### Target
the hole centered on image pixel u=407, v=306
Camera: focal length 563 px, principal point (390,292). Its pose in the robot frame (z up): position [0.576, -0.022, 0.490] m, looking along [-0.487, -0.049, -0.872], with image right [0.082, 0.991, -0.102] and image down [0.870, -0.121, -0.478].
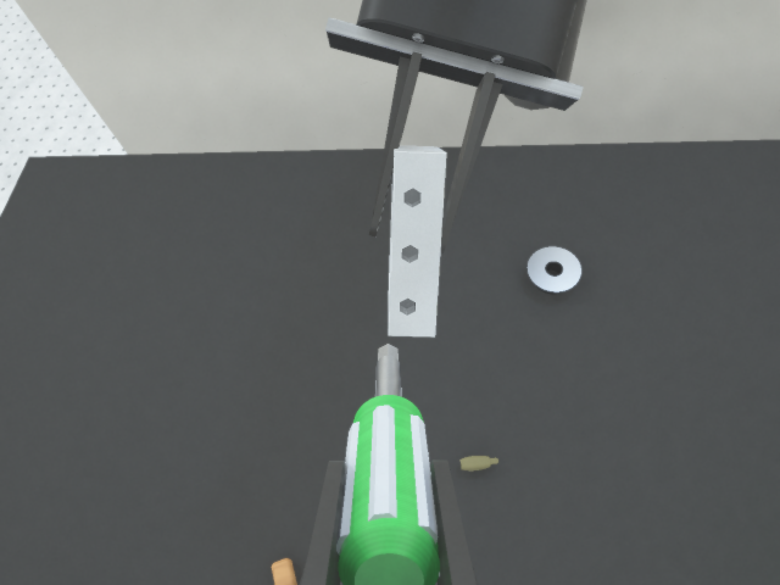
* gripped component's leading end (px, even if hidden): (388,353)
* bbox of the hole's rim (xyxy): [399, 298, 415, 315]
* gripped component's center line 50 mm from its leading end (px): (388,435)
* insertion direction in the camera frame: [-0.01, -0.30, 0.95]
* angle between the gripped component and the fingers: 1°
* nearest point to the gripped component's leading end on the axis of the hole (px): (413,363)
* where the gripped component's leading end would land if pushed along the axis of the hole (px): (387,298)
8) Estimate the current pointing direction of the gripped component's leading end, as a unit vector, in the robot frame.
[-0.73, -0.02, -0.69]
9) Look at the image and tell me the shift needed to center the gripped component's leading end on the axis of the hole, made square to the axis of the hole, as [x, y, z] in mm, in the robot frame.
[3.2, 8.0, -3.6]
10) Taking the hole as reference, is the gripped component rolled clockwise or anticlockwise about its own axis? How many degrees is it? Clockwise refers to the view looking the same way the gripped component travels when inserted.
anticlockwise, 2°
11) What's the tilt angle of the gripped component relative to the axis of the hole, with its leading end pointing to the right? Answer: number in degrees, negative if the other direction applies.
0
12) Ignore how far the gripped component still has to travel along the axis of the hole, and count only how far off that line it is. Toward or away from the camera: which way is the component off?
Toward the camera
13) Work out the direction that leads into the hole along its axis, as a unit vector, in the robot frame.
[-0.73, -0.02, -0.69]
